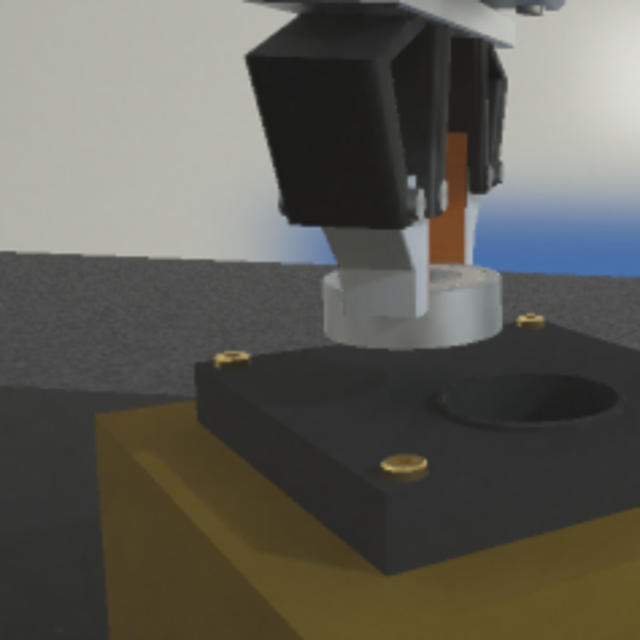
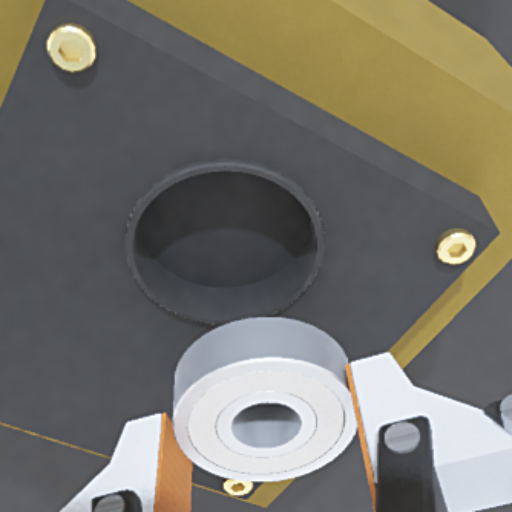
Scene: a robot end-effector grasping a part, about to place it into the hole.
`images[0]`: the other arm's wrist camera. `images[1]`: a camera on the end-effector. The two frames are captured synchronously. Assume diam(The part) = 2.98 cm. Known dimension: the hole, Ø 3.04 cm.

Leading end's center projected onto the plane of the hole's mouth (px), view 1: (415, 390)

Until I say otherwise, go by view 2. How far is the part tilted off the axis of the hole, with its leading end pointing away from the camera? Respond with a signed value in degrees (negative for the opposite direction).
-1
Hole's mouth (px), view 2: (225, 251)

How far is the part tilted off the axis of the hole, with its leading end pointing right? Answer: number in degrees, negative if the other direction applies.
0

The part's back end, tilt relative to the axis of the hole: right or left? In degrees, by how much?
0 degrees

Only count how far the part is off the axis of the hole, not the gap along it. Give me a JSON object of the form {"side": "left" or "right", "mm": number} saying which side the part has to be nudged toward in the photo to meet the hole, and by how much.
{"side": "left", "mm": 5}
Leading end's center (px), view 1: (414, 328)

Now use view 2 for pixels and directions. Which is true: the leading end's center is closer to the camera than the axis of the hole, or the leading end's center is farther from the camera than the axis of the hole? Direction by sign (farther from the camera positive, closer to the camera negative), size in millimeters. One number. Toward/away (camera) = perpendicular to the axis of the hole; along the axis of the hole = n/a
+20

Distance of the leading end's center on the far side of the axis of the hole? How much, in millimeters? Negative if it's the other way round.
+20
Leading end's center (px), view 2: (262, 382)
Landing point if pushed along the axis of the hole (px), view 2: (259, 338)
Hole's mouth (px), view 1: (531, 395)
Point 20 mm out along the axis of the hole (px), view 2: (227, 334)
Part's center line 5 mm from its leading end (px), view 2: (264, 405)
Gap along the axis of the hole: 11 mm
